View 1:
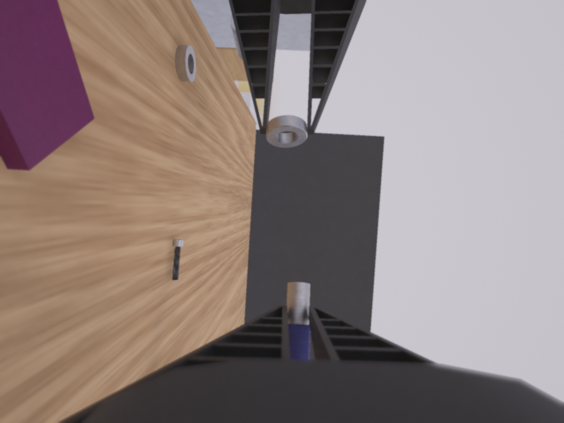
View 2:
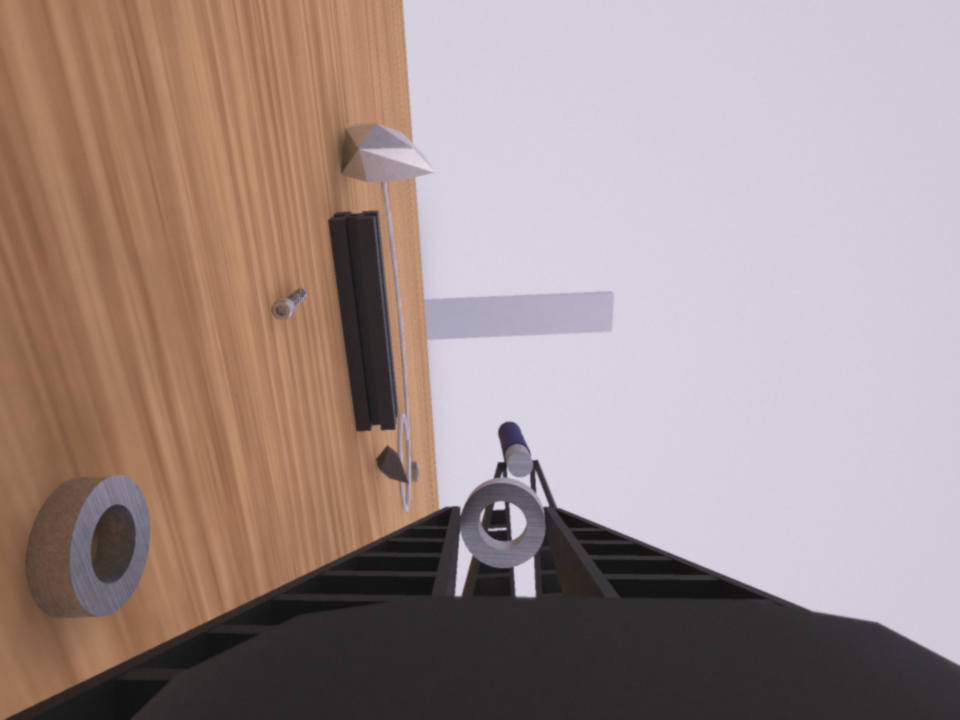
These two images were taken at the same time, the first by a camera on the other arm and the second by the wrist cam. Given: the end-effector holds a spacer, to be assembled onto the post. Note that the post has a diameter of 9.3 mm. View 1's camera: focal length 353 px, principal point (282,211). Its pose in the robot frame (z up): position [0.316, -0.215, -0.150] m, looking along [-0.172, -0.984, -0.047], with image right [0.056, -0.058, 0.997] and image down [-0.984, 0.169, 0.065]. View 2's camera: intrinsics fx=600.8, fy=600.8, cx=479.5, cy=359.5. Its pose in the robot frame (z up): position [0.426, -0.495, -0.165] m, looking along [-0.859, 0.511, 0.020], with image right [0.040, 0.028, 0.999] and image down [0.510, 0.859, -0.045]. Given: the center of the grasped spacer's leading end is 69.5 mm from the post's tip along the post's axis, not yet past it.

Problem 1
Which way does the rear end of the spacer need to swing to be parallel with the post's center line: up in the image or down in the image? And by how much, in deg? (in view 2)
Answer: 1° down

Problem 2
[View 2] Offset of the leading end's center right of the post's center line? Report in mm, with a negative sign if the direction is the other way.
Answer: -8.9

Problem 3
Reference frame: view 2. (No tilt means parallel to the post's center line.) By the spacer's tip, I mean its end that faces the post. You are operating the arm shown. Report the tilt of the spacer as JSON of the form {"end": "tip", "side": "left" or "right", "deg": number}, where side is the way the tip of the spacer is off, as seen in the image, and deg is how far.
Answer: {"end": "tip", "side": "right", "deg": 5}

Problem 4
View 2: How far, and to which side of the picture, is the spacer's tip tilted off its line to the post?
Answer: 5° to the right

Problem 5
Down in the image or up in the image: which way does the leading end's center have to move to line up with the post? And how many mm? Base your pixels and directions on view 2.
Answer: 1.8 mm down
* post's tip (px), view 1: (298,283)
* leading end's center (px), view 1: (286,137)
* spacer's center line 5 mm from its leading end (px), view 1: (286,128)
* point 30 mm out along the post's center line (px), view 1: (301,214)
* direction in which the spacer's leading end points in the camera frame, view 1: [0.03, 0.94, -0.34]
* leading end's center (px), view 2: (503,518)
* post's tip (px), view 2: (520,464)
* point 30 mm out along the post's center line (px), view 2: (527,485)
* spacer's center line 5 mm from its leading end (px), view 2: (502,524)
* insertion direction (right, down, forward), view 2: [0.00, -0.04, 1.00]
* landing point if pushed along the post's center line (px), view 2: (495,459)
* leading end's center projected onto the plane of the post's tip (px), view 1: (277,283)

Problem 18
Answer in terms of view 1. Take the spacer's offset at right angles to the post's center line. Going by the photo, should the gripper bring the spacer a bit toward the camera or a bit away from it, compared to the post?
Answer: A bit toward the camera, 2.3 mm.
